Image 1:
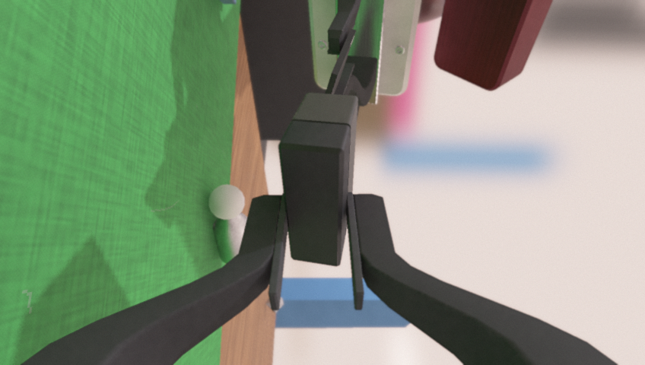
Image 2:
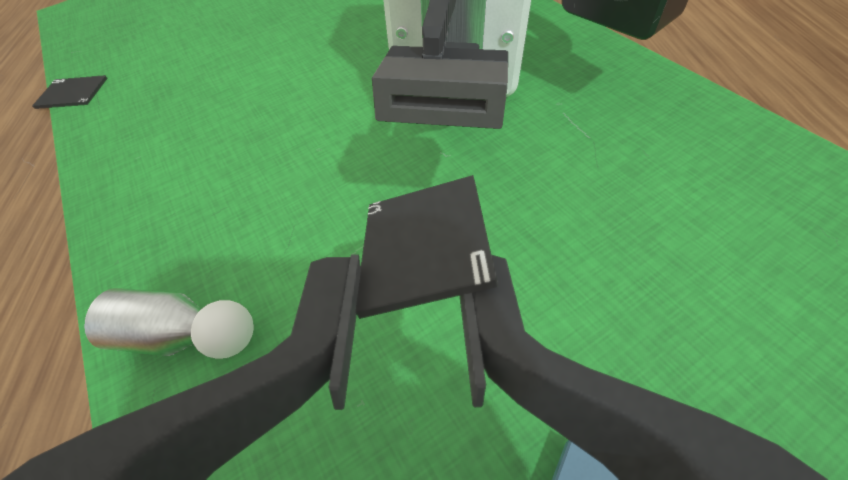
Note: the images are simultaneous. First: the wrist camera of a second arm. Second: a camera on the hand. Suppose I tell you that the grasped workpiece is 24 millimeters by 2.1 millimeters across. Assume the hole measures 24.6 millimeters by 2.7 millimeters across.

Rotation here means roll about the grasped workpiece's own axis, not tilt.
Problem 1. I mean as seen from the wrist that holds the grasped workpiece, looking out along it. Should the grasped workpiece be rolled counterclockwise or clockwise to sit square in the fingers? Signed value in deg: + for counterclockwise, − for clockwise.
-17
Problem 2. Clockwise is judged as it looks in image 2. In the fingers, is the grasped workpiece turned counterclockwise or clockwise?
counterclockwise
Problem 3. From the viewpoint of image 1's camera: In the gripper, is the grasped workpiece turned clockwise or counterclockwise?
clockwise
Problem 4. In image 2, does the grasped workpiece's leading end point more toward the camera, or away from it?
away
